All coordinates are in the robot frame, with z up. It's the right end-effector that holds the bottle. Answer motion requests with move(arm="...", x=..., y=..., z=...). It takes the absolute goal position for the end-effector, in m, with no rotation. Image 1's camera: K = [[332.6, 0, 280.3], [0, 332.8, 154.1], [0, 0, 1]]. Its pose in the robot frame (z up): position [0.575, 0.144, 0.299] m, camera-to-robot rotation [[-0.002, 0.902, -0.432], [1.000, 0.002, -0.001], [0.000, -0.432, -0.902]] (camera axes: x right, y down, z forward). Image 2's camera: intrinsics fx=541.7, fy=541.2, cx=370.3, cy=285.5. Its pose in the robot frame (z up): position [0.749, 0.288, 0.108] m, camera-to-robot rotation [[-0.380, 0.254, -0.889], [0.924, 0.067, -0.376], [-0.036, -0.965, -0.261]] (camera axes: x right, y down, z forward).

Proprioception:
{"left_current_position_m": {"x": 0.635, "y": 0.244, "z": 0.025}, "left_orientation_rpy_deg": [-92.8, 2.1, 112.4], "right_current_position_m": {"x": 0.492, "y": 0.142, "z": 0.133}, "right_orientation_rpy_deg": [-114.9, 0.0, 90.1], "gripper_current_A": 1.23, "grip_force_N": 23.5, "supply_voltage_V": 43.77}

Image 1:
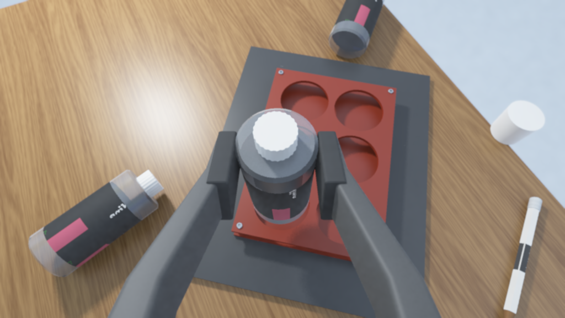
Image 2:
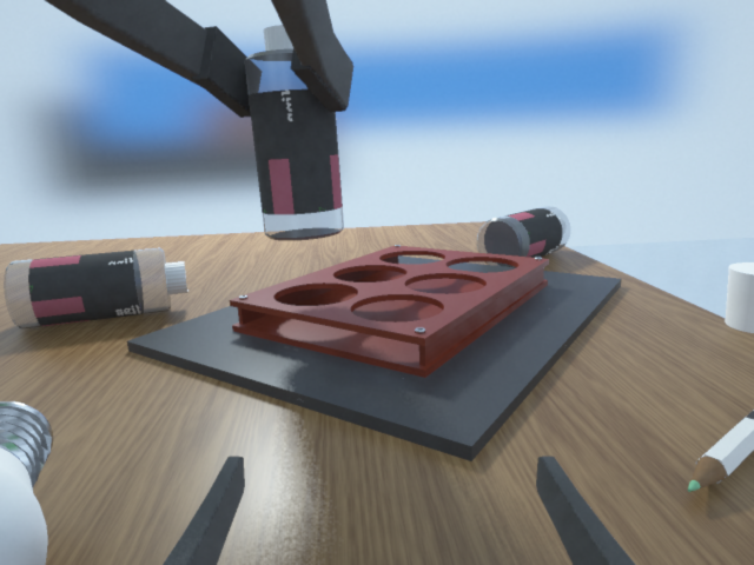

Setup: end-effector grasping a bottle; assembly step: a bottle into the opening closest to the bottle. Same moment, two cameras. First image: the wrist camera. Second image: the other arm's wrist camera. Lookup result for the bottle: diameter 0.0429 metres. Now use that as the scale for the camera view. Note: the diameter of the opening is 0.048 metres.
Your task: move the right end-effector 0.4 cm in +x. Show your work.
Now at {"x": 0.492, "y": 0.142, "z": 0.133}
Move by {"x": 0.004, "y": 0.000, "z": 0.000}
x: 0.492 + 0.004 = 0.496
y: 0.142 + 0.000 = 0.142
z: 0.133 + 0.000 = 0.133
Final answer: move(arm="right", x=0.496, y=0.142, z=0.133)
